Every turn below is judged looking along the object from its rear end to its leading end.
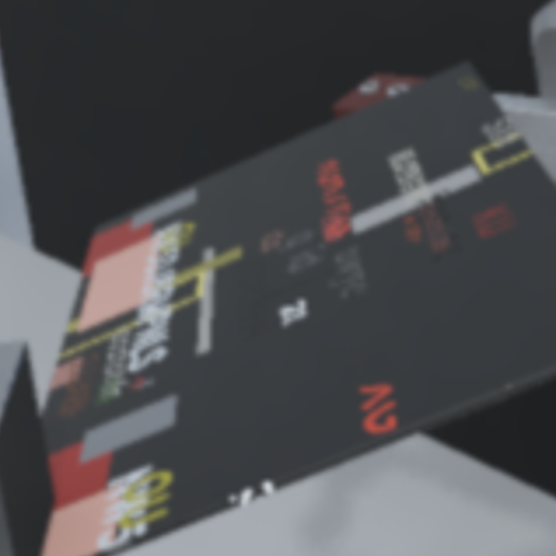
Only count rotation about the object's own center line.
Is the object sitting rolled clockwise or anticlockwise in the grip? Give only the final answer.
anticlockwise

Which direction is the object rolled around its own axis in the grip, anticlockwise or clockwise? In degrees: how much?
anticlockwise, 19.0°
